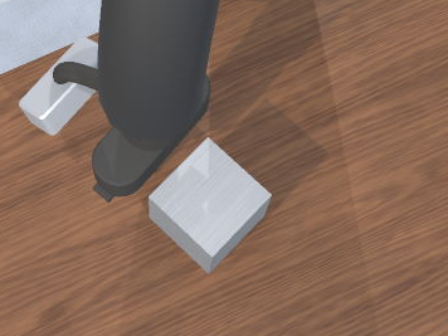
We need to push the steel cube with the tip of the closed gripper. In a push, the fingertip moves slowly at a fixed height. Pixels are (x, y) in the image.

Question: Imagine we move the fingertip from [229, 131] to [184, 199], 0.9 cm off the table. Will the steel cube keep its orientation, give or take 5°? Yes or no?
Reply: No
